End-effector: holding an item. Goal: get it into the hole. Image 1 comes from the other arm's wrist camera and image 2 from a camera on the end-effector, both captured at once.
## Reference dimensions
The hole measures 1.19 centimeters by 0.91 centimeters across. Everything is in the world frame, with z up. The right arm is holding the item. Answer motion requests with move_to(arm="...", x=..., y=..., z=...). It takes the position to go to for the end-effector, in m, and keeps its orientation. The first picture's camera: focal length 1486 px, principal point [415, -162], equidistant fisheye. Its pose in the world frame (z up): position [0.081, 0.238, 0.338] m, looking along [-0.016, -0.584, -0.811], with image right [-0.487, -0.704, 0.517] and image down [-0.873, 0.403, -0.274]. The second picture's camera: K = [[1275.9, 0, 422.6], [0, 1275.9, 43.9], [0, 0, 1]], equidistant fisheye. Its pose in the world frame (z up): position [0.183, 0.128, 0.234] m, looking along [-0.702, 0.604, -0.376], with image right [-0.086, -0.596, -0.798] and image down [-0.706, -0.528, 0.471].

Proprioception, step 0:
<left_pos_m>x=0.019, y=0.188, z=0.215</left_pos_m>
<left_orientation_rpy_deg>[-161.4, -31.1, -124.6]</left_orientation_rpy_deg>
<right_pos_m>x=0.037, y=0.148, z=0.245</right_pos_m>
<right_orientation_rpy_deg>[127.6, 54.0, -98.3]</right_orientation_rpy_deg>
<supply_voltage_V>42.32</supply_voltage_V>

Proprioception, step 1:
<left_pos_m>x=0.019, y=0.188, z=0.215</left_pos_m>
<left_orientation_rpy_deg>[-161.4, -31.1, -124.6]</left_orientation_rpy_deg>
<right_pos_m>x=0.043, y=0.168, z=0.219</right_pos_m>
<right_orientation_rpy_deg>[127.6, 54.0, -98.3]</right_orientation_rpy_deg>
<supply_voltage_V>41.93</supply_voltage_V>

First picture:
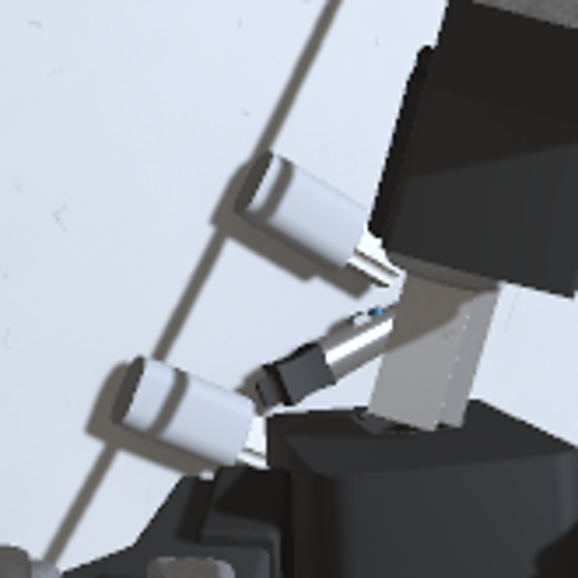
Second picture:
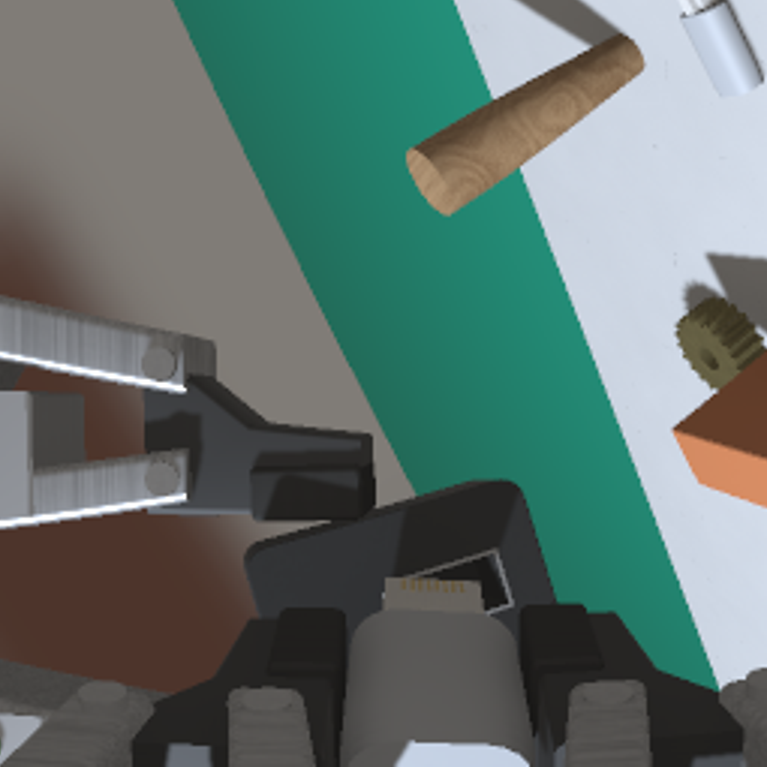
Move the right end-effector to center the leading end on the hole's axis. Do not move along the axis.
move_to(arm="right", x=0.043, y=0.167, z=0.215)

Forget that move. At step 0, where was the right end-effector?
x=0.037, y=0.148, z=0.245

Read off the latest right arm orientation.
[127.6, 54.0, -98.3]
